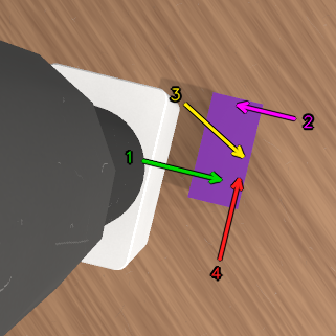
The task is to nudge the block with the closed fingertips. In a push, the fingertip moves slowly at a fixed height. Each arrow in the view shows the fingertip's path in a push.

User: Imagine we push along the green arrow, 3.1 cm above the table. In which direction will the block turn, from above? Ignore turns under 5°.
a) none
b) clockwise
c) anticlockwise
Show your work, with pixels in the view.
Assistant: The push goes from (143, 161) to (219, 179).
In the view, it goes mostly right.
The center of mass is at (225, 150).
The push's line passes below the center of mass.
Pushing right, below the center of mass, turns it counterclockwise.
Answer: c
